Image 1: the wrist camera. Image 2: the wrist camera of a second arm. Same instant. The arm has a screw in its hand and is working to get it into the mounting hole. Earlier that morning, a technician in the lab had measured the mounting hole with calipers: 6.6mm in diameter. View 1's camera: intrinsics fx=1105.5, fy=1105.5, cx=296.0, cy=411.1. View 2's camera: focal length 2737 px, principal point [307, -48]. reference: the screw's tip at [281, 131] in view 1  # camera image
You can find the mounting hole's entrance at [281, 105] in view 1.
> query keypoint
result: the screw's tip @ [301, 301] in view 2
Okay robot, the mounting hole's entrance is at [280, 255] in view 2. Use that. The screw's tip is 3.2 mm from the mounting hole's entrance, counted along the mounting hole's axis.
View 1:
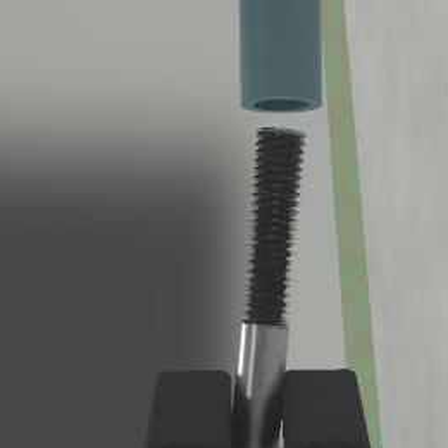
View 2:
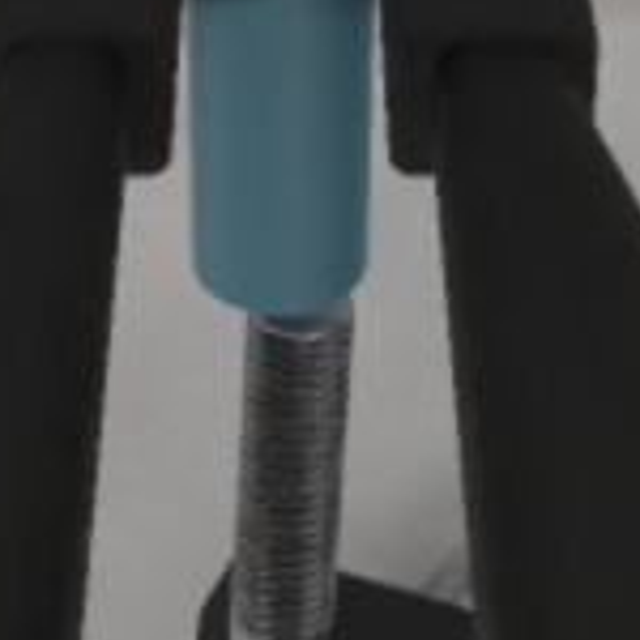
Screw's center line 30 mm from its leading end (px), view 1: [258, 392]
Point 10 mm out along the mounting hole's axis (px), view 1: [282, 193]
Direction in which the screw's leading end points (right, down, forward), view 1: [0.09, -0.99, -0.12]
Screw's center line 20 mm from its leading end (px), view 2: [283, 584]
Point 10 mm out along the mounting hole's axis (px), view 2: [279, 393]
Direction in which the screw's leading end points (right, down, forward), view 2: [0.05, -0.87, -0.49]
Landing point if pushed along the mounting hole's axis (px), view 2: [302, 256]
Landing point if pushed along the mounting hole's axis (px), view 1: [281, 103]
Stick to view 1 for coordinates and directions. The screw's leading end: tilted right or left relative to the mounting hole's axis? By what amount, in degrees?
Right, 6 degrees
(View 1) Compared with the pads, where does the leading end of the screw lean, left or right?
Right
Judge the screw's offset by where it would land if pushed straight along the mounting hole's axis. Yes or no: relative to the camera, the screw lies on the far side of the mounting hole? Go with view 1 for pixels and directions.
No
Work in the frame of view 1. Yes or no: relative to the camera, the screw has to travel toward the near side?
No
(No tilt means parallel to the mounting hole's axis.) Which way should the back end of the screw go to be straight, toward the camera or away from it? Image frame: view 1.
Toward the camera, by 3°.
